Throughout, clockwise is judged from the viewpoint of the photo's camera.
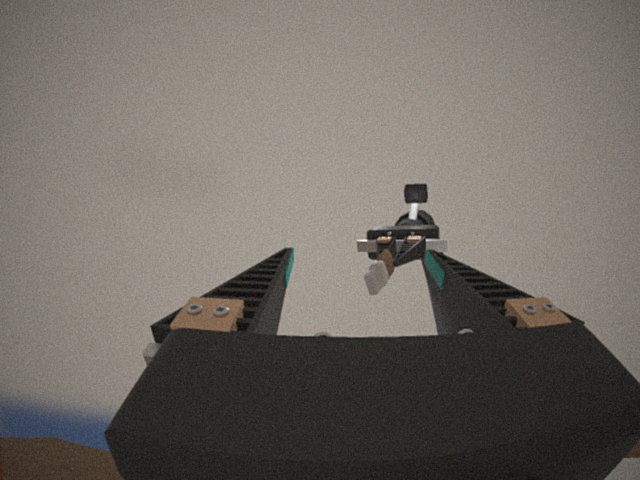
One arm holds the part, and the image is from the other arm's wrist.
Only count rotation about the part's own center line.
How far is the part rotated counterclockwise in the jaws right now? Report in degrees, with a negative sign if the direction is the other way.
+14.2
